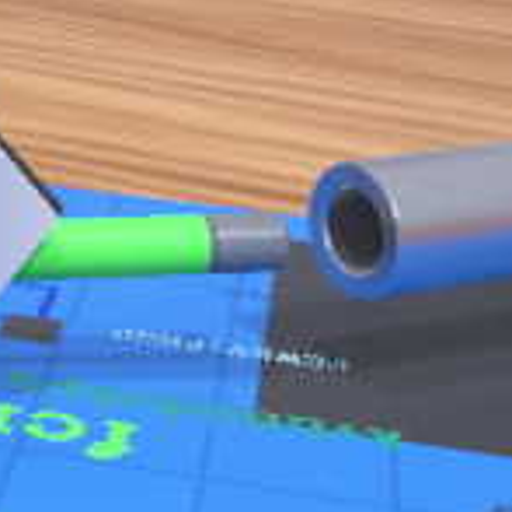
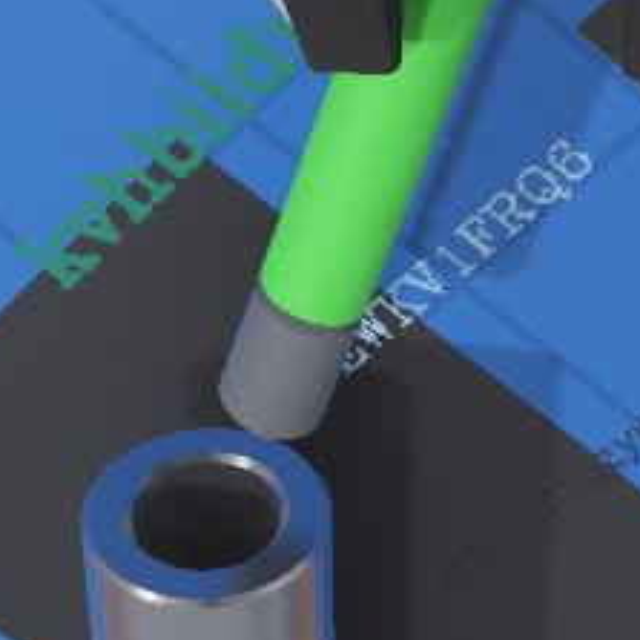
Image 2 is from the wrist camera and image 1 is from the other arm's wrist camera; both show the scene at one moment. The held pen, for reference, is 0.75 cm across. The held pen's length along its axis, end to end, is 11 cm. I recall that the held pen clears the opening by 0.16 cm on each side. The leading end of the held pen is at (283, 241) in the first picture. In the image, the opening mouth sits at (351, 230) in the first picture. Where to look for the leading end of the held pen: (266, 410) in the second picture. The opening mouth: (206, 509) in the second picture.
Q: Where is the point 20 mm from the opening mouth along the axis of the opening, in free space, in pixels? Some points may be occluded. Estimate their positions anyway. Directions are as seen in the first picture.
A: (227, 247)
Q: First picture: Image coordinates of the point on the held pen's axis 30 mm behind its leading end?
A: (58, 249)
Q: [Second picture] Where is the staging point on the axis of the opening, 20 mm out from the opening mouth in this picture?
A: (193, 279)
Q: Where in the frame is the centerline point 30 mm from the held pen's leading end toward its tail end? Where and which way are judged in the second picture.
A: (404, 53)
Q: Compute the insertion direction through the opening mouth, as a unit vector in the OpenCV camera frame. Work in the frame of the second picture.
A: [0.02, 0.89, 0.46]
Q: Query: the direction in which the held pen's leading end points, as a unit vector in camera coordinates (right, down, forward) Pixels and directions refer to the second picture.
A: [-0.29, 0.85, 0.45]
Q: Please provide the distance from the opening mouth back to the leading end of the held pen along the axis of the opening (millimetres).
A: 7 mm
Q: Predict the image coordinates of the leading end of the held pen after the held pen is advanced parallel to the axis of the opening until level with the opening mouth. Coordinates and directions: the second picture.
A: (269, 492)
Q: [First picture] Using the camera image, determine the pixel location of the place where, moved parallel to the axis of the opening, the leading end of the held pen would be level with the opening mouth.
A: (328, 235)
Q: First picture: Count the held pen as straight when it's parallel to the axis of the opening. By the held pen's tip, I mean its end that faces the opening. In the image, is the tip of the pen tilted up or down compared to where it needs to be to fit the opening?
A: down
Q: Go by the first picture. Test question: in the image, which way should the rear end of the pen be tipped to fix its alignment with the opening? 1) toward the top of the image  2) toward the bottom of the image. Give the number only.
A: 2
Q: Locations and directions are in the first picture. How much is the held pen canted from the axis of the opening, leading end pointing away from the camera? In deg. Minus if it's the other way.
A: -17
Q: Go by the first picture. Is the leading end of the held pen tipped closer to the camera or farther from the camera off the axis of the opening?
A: Closer
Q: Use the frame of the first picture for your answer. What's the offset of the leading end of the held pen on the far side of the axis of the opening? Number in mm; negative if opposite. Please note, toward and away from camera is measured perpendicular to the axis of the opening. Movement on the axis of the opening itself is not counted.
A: 5
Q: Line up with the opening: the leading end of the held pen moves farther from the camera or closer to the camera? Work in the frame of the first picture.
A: Closer
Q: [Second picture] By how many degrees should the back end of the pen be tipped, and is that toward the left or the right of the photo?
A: 18°, toward the left.
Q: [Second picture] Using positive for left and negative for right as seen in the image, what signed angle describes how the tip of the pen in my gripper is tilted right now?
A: 18°
